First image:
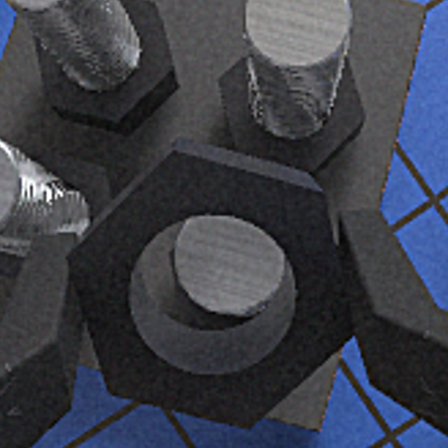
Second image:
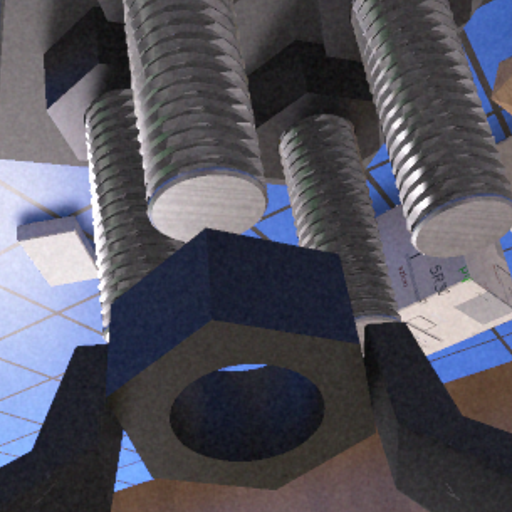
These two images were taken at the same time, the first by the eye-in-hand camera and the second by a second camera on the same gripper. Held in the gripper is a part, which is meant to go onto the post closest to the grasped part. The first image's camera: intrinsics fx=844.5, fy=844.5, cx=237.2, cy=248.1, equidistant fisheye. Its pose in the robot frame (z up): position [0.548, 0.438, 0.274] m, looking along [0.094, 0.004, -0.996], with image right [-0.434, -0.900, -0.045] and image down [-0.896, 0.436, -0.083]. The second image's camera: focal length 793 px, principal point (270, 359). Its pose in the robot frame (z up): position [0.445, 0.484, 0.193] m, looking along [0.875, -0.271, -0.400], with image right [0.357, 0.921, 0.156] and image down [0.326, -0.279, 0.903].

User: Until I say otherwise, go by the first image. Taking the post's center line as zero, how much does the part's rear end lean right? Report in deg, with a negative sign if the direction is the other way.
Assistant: 4
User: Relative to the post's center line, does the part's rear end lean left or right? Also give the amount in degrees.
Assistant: 4° right
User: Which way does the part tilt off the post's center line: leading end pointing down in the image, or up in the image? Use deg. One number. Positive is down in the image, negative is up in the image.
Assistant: -18
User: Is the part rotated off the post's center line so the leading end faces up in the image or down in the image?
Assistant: Up
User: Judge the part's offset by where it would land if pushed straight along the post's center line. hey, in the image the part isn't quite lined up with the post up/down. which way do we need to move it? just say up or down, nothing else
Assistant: up
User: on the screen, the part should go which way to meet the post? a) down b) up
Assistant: b
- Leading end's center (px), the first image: (212, 262)
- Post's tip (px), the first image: (231, 255)
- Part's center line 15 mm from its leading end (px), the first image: (212, 286)
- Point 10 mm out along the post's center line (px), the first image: (228, 251)
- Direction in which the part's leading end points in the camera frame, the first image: [-0.03, -0.23, 0.97]
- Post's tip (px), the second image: (209, 211)
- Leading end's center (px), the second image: (238, 324)
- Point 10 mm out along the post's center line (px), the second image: (215, 255)
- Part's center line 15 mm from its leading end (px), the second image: (245, 390)
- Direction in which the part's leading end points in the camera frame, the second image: [-0.10, -0.74, 0.67]
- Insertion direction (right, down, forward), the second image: [-0.16, -0.90, 0.40]
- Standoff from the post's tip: 26.1 mm
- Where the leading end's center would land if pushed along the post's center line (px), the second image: (219, 200)
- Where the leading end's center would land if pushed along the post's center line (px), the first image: (221, 271)
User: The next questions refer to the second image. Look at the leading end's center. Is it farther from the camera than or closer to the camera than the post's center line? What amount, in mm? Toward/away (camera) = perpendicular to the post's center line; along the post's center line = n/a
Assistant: 2.9 mm closer
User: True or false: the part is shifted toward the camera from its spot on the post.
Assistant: True
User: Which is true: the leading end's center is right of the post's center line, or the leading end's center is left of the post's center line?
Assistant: Right
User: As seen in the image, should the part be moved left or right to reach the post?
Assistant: Left
